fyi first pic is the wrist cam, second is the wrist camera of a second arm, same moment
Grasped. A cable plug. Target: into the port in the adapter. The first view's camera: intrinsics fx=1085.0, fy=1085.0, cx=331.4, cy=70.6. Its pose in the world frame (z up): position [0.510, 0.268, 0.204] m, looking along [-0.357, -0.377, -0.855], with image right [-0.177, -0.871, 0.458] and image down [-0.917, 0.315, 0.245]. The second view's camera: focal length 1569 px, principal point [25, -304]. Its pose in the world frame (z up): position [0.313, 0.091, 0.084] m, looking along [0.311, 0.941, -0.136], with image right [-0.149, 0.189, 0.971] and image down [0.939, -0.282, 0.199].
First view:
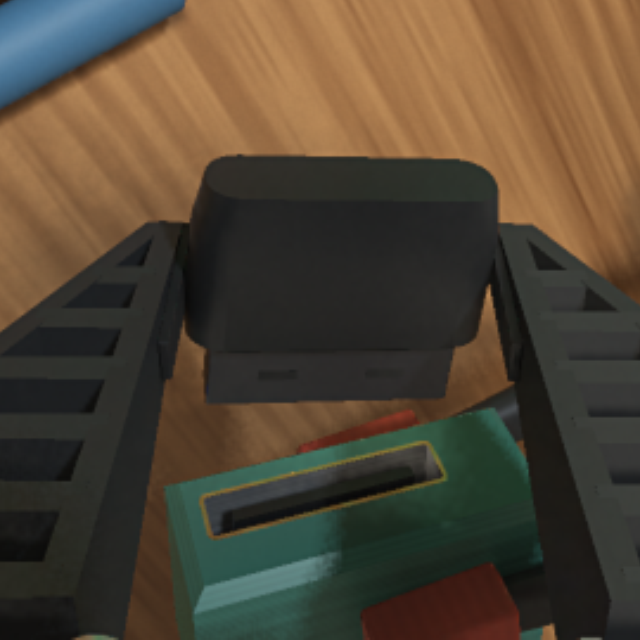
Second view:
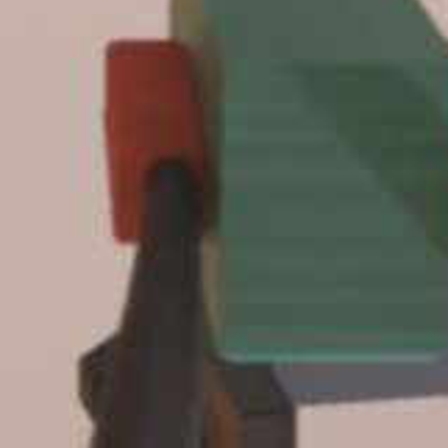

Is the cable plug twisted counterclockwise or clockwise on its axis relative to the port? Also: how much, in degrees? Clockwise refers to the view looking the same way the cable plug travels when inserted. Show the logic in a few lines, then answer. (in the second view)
Across its leading end, its midline runs from [196, 339] to [251, 335]
Matched to the port, that would run from [195, 337] to [252, 337]
So it's rolled about 9° clockwise
=> 9° clockwise

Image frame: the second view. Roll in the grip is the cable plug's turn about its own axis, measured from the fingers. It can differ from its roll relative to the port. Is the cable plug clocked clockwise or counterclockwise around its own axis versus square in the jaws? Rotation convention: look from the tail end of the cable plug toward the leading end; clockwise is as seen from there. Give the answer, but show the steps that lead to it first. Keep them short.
Across its leading end, its midline runs from [196, 339] to [251, 335]
Square in the fingers, that would run from [198, 341] to [249, 333]
So it's rolled about 9° counterclockwise
=> Counterclockwise

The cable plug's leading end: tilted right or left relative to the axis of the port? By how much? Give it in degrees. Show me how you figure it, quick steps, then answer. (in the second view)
Leading end at [224, 337]
10 mm back along its center line: [224, 430]
If it were straight, that would be at [222, 424]
The difference has a component of 2.5 px right
At about 9.64 px/mm, that's 2.5 / 9.64 = 0.3 mm
Its tail end leans asin(0.3 / 10) = 2° that way, so its leading end points left
=> 2° left

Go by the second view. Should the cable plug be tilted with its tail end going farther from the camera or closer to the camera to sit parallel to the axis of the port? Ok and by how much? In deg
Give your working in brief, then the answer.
Leading end at [224, 337]
10 mm back along its center line: [224, 430]
If it were straight, that would be at [222, 424]
The difference has a component of 6.5 px closer to the camera
At about 5.97 px/mm, that's 6.5 / 5.97 = 1.1 mm
Its tail end leans asin(1.1 / 10) = 6° that way, so its leading end points farther from the camera
=> 6° farther

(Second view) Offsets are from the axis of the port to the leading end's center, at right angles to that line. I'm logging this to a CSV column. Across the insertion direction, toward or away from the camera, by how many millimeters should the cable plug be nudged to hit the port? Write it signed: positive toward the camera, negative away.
-1.7

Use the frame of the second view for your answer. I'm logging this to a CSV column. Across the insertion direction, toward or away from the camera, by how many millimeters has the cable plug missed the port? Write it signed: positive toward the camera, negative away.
1.7
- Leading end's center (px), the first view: [324, 386]
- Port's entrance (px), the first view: [324, 487]
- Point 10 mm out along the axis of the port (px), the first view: [325, 431]
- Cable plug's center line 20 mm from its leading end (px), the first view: [342, 257]
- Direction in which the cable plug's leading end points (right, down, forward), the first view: [-0.11, 0.90, 0.43]
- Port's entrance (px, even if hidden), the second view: [263, 211]
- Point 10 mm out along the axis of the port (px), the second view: [261, 300]
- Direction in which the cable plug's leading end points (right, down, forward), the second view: [-0.01, -1.00, -0.06]
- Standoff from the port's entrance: 13.6 mm
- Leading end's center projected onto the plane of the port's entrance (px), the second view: [227, 216]
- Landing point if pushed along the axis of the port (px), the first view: [323, 463]

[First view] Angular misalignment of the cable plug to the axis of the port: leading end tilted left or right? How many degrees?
6° left

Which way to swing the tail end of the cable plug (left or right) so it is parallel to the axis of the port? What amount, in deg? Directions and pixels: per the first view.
6° left
